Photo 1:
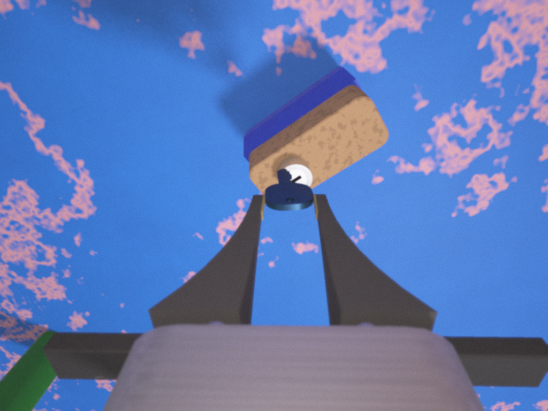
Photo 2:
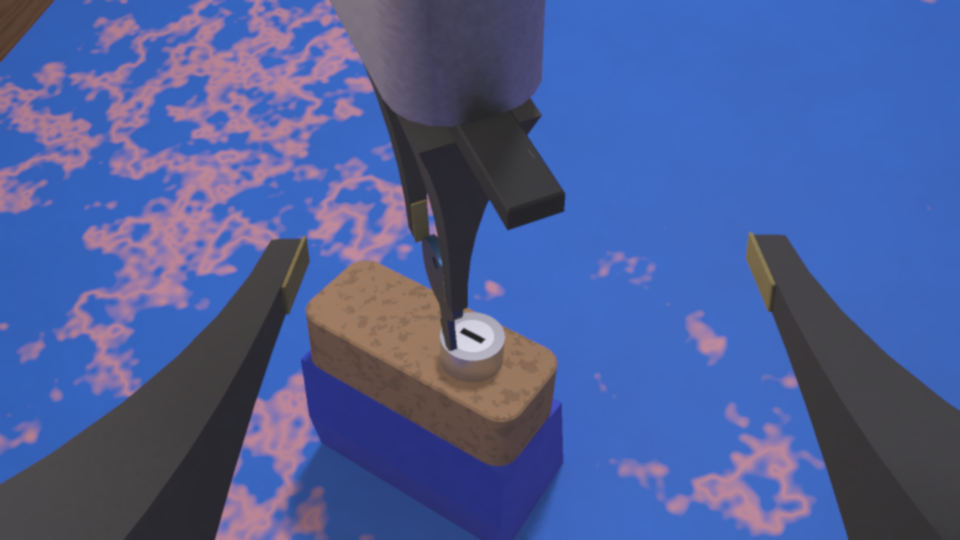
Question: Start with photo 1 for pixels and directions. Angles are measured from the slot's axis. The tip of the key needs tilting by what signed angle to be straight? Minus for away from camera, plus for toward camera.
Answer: +5.5°
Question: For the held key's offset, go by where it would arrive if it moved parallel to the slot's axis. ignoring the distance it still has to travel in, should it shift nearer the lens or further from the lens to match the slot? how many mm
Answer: further from the lens, 12.3 mm
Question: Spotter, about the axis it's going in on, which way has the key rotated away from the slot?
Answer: Clockwise
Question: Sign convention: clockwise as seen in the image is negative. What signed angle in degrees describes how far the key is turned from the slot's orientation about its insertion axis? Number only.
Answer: -33.2
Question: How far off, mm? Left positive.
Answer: 5.3 mm
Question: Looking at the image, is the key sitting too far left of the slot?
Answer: Yes
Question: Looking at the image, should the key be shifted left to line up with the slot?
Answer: No
